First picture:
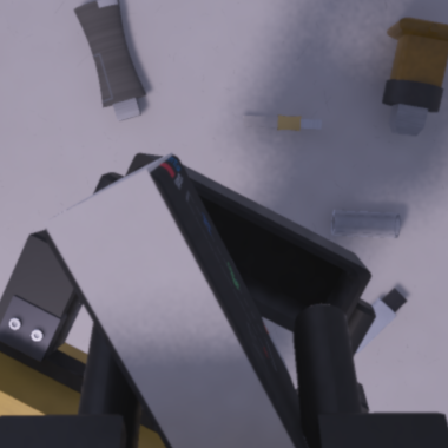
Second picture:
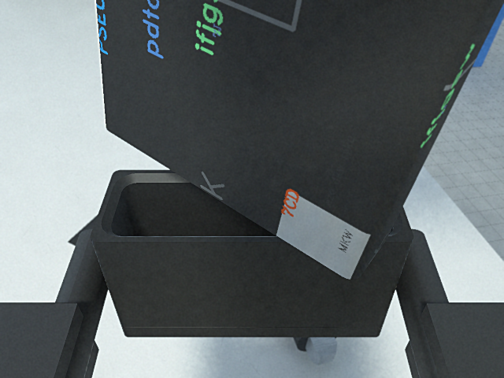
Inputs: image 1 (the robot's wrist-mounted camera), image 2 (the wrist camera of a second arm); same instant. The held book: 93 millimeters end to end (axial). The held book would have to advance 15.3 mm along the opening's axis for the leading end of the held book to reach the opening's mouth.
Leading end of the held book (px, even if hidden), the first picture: [205, 278]
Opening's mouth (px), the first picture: [234, 252]
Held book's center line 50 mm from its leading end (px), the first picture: [208, 327]
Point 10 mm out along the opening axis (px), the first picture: [231, 256]
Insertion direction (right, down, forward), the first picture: [0.08, -0.14, 0.99]
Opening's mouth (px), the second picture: [252, 202]
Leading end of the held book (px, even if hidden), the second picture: [236, 178]
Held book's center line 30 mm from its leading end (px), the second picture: [255, 54]
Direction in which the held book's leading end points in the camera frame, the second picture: [-0.14, 0.75, 0.65]
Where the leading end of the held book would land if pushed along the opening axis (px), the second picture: [237, 224]
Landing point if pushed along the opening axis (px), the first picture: [211, 270]
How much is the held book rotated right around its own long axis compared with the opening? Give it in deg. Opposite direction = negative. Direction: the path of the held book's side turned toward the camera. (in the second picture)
-36
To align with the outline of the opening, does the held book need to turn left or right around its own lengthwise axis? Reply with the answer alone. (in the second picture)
Right
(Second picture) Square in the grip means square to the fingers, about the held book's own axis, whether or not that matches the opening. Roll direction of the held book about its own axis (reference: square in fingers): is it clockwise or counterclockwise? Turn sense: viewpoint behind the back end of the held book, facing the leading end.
Counterclockwise
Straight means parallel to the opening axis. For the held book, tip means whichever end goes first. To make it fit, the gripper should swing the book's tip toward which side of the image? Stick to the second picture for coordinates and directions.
Right
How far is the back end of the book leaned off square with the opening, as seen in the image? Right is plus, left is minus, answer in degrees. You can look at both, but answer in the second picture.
8°
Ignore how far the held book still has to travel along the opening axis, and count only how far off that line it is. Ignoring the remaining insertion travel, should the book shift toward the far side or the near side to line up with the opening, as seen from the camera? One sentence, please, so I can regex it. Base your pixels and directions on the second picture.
It should shift toward the far side.
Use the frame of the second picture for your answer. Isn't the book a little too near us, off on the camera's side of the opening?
Yes
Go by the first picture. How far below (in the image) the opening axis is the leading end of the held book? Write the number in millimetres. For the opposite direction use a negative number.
5.5
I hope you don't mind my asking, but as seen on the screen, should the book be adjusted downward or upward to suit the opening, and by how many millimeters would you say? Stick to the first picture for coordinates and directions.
Upward, 5.5 mm
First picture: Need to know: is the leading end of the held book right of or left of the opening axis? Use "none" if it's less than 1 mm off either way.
Left
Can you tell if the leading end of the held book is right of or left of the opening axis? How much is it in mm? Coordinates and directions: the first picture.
Left, 6.8 mm
